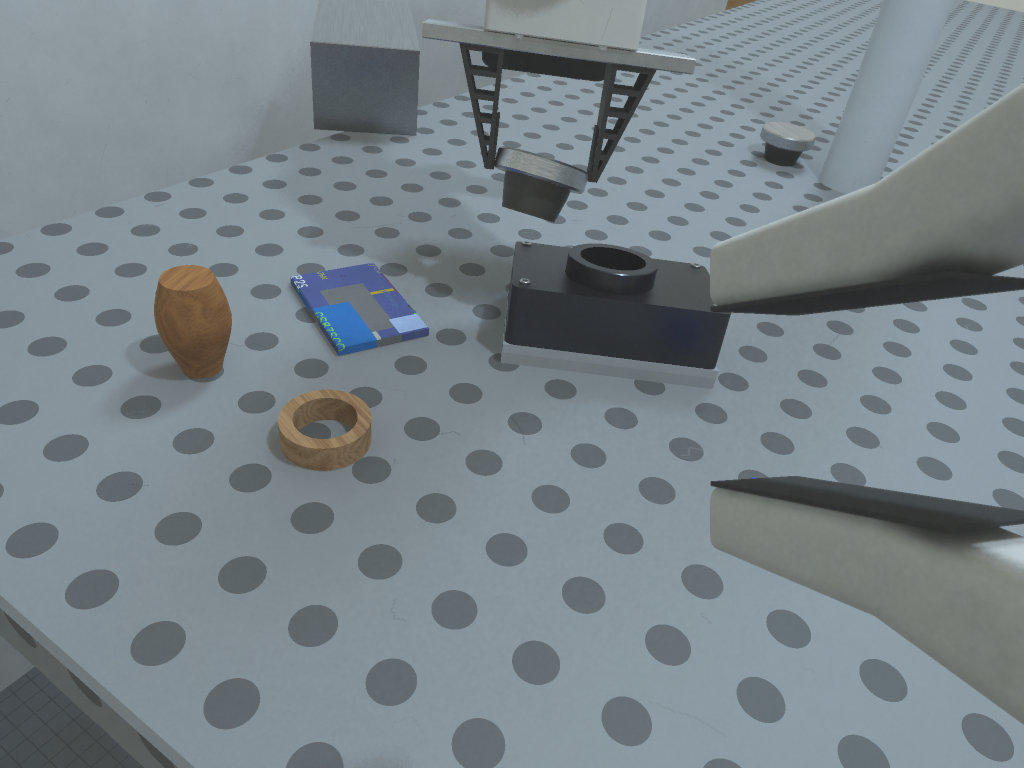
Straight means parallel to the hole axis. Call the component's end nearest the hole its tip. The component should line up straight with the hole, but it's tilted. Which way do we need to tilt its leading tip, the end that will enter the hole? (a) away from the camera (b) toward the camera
a
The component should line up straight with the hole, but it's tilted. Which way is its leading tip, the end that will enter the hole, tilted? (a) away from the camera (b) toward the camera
b
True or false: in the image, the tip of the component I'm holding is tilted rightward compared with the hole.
False
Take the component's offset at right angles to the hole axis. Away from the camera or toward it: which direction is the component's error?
Away from the camera.
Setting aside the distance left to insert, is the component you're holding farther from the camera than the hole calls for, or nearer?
Farther
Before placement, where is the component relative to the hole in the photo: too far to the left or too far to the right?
It's too far to the left.
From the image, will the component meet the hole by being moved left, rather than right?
No
